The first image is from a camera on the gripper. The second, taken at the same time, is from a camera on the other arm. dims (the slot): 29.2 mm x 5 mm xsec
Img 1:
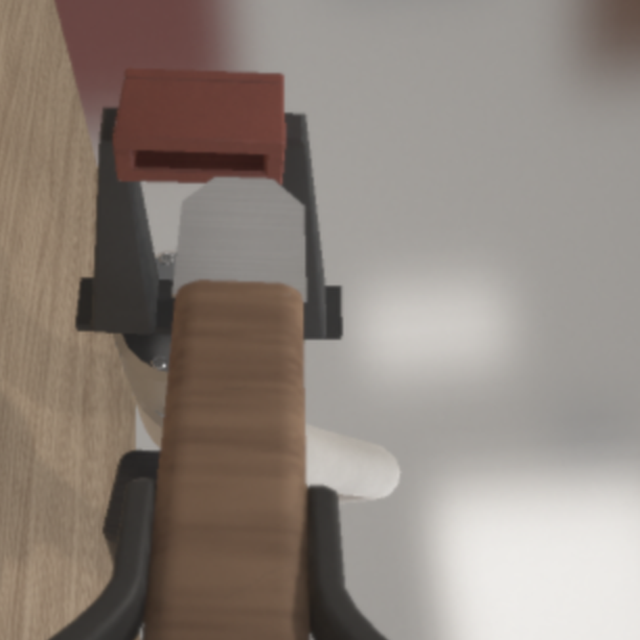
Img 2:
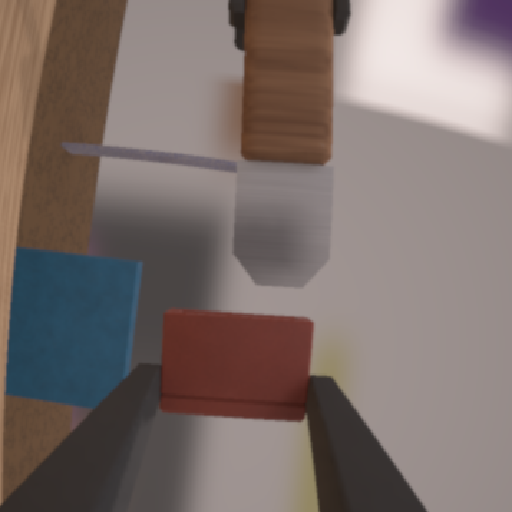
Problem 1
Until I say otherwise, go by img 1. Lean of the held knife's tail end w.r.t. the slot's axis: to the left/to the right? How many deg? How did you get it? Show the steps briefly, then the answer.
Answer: Tip at (243, 178)
50 mm back along its center line: (236, 375)
If it were straight, that would be at (238, 372)
The difference has a component of 1.5 px to the left
At about 5.71 px/mm, that's 1.5 / 5.71 = 0.3 mm
Its tail end leans asin(0.3 / 50) = 0° that way
Answer: 0°
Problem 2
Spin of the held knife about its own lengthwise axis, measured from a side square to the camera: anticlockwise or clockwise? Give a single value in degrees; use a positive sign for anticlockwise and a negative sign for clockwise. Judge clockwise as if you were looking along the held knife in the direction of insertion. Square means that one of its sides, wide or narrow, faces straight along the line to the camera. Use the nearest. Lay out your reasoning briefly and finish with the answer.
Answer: Across its tip, its midline runs from (215, 177) to (272, 179)
Square to the camera, that would run from (215, 177) to (272, 179)
So it's rolled about 0°
Answer: 0
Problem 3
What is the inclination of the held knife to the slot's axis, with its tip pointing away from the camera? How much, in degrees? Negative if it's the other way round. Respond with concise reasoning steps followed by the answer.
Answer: If it were straight, the held knife would be seen about 42° from end-on
It's seen about 43° from end-on
Its tail end leans 43 - 42 = 1° further from the camera, so its tip points nearer to the camera
Answer: -1
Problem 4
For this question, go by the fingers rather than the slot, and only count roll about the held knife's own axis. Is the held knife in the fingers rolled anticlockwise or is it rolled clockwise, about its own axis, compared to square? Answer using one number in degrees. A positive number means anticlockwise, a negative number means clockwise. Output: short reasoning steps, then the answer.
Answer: Across its tip, its midline runs from (215, 177) to (272, 179)
Square in the fingers, that would run from (215, 177) to (272, 179)
So it's rolled about 0°
Answer: 0
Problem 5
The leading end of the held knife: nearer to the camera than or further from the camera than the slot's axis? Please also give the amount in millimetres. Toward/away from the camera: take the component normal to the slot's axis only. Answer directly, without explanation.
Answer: 3.0 mm nearer
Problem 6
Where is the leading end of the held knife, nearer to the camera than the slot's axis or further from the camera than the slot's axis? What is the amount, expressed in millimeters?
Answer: 3.0 mm nearer
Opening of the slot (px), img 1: (199, 162)
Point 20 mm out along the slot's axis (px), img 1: (193, 227)
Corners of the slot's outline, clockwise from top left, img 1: (132, 151), (265, 156), (264, 173), (134, 169)
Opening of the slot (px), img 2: (239, 314)
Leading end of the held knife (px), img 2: (279, 286)
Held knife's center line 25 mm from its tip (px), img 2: (284, 191)
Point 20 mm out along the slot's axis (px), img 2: (244, 236)
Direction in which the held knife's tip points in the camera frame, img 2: [-0.05, 0.98, 0.17]
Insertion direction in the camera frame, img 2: [-0.05, 0.99, 0.15]
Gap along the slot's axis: 7.7 mm
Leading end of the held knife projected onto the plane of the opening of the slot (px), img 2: (277, 316)
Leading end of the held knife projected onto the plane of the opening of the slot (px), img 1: (244, 154)
